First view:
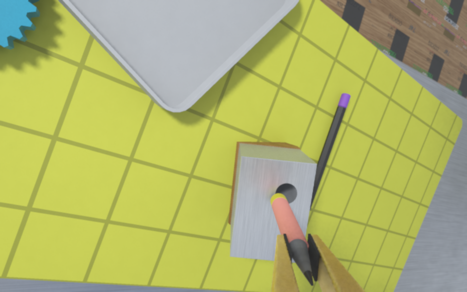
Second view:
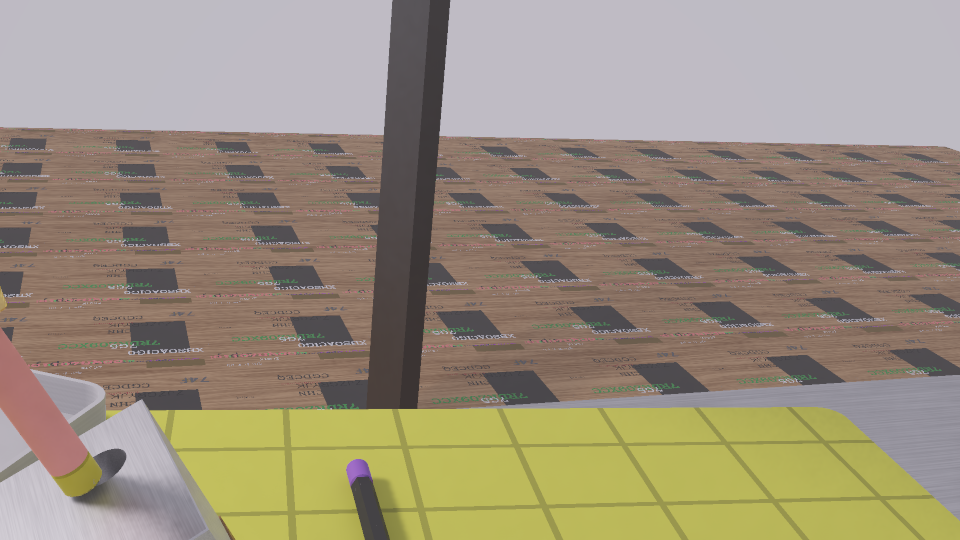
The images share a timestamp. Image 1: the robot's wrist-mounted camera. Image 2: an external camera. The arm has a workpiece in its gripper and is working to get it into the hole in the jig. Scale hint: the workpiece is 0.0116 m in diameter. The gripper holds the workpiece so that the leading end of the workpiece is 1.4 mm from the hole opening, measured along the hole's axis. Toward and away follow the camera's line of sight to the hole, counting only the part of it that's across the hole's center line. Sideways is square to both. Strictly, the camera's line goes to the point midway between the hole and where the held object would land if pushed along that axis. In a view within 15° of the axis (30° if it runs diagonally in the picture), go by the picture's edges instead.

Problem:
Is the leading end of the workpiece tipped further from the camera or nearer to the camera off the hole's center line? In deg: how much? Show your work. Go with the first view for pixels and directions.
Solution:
If it were straight, the workpiece would be seen about 23° from end-on
It's seen about 23° from end-on
Its tail end leans 23 - 23 = 0°
Answer: 0°

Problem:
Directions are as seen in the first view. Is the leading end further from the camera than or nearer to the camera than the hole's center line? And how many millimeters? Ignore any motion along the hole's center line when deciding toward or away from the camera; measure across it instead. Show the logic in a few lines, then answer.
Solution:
The first view: leading end at (278, 200), hole at (286, 193)
The second view: leading end at (84, 483), hole at (101, 468)
Let g be the gap along the axis, d the offset away from the first view's camera, and s the offset to the right in the first view
s ≈ -7.3 mm
In the first view it looks 1.7 mm out along the axis: 0.38 g + 0.92 d + 0.04 s = 1.7
In the second view it looks -1.1 mm out along the axis: 0.86 g - 0.46 d + 0.21 s = -1.1
Solving: g = 1.4 mm, d = 1.6 mm
Answer: Further, 1.6 mm
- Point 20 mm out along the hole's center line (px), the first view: (291, 204)
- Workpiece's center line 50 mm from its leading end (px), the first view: (292, 235)
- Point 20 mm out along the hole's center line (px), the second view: (65, 417)
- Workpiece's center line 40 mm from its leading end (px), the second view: (7, 378)
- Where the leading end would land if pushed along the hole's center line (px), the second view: (87, 487)
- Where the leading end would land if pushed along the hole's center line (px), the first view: (277, 199)
